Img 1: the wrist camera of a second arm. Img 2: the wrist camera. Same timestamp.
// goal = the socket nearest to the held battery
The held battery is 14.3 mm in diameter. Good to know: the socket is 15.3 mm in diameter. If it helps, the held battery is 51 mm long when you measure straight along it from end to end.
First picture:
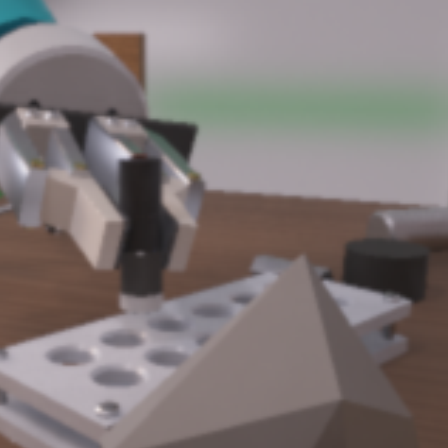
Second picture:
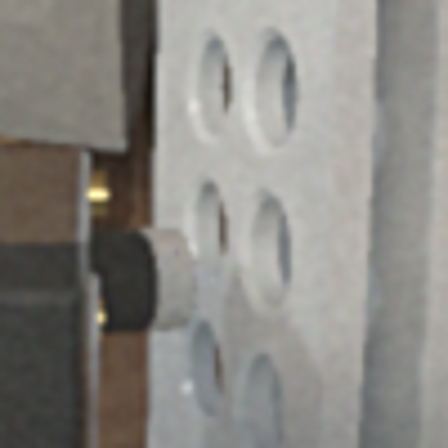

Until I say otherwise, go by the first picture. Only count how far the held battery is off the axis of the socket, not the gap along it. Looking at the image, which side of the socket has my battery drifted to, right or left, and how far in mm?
Right, 5.8 mm
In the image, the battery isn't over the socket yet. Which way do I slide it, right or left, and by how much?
Left, 5.8 mm
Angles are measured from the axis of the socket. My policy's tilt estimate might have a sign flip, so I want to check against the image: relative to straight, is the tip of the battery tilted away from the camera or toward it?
The tip is tilted toward the camera.
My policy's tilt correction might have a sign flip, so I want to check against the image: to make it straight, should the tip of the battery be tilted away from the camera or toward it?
The tip should be tilted away from the camera.
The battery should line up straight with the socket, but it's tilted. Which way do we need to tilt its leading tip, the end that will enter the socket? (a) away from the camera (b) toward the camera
a
